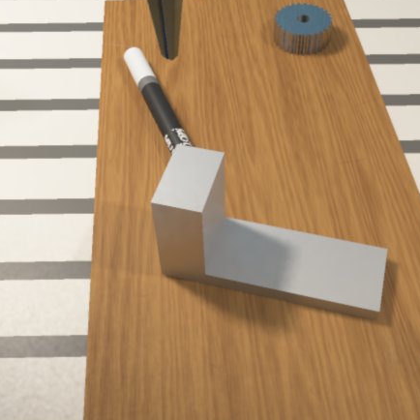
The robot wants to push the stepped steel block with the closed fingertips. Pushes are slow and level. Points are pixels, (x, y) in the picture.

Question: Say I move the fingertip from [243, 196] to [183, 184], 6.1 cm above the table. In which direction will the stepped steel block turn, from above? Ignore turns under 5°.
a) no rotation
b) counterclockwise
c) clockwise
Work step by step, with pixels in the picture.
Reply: In the picture, it goes mostly left.
The center of mass is at [228, 233]. Projected to the push's height, it's at [228, 192].
The push's line passes through the center of mass.
Pushing left, through the center of mass, slides it with almost no turn.
Answer: a
